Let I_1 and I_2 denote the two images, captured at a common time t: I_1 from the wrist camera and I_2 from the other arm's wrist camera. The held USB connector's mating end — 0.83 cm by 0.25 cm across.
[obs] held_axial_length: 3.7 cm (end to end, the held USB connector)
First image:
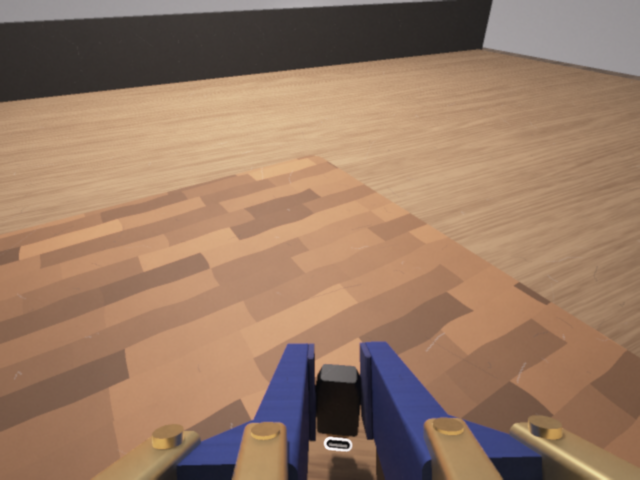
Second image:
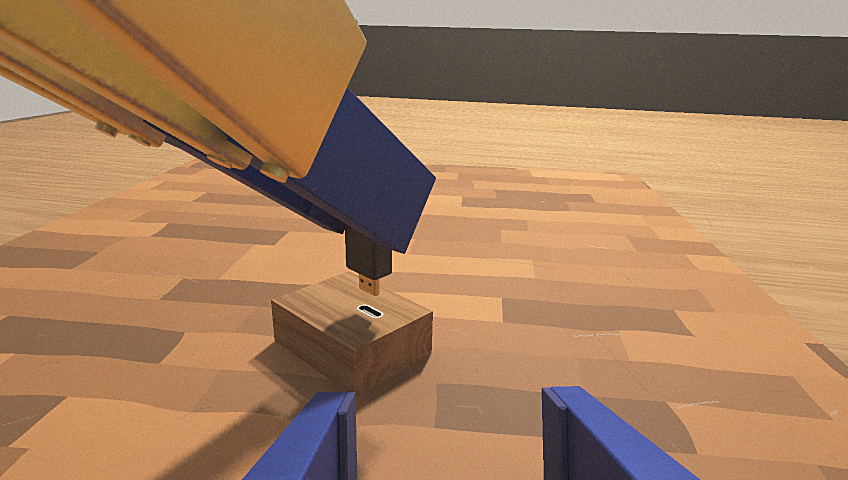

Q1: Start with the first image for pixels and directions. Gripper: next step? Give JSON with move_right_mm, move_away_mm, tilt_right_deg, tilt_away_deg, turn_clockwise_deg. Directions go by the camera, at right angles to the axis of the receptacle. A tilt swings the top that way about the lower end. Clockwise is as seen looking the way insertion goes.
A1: {"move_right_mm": 0.3, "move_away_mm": 0.0, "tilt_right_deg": 0, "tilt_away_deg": 0, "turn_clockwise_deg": 0}
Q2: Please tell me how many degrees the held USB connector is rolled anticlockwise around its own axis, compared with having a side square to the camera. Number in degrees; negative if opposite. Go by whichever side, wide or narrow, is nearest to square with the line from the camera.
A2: -3
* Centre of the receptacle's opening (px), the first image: (338, 444)
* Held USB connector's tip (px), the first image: (337, 434)
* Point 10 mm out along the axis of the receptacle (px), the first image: (338, 430)
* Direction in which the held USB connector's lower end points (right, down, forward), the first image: [0.02, 0.81, 0.58]
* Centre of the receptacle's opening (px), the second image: (370, 311)
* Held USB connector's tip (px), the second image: (369, 291)
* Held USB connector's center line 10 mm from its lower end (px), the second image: (368, 261)
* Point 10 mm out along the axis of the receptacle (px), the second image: (369, 282)
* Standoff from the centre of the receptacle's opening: 6.8 mm
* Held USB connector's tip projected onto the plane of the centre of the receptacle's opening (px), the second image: (369, 310)
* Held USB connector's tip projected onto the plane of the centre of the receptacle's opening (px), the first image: (337, 444)
